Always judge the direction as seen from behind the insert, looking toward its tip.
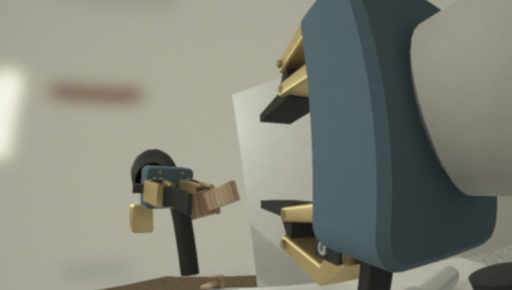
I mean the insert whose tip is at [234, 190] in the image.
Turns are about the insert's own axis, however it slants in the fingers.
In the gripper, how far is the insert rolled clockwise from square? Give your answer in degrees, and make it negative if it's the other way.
+10
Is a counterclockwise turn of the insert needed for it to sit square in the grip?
Yes
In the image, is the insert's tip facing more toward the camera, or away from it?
Toward
